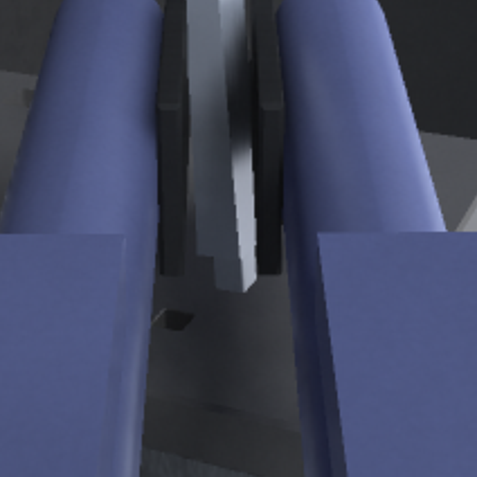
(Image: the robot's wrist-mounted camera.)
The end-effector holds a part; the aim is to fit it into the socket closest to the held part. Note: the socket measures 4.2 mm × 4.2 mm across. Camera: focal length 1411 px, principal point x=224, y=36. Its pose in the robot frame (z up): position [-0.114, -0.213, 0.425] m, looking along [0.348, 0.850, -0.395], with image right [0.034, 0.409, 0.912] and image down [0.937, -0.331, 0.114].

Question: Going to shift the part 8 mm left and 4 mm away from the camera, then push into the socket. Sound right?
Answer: Not yet. Tilt the part's tail end 2 degrees right and 4 degrees toward the camera, pivoting on its leading end. Then make that move, and push it straight in.

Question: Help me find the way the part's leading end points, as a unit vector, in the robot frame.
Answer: [1.00, -0.04, 0.06]

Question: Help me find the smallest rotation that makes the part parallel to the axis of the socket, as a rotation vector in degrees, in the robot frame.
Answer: [0, 4, 2]

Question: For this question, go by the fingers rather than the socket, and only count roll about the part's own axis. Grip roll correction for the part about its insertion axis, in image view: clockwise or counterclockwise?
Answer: counterclockwise

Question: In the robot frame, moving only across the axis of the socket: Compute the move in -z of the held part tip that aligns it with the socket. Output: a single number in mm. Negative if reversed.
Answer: 9

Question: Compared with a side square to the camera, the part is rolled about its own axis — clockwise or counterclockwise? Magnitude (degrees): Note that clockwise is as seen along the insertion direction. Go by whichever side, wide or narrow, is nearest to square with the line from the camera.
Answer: Can't tell exactly from this view: somewhere between 36 degrees clockwise and 4 degrees clockwise. A closer look or another angle would help.
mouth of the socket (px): x=173, y=319
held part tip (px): x=236, y=283
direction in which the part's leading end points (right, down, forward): [0.07, 0.95, 0.29]

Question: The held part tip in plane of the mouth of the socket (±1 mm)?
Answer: no
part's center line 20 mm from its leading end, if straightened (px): x=230, y=135
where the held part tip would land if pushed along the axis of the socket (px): x=237, y=332
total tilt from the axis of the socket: 4 degrees
